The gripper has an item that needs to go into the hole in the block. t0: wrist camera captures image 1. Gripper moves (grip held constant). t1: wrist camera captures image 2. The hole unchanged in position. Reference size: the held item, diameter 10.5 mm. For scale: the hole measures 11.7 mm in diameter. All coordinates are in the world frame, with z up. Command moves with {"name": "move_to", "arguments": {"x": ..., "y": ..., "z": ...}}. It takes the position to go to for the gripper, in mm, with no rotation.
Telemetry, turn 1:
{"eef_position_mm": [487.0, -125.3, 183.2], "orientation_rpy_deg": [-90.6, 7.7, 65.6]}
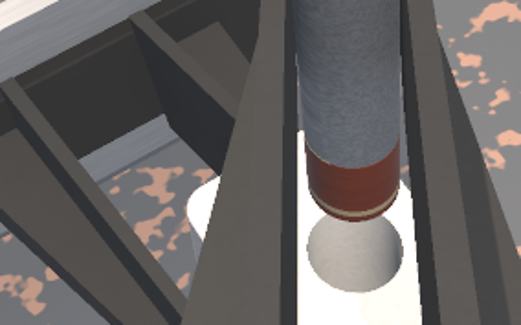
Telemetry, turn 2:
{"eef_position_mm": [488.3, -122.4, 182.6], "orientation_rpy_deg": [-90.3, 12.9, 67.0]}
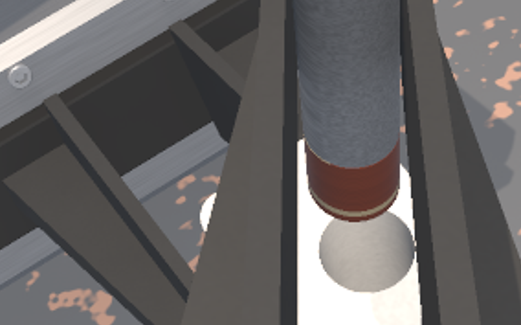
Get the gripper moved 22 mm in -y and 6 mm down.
{"name": "move_to", "arguments": {"x": 488.3, "y": -144.4, "z": 176.6}}
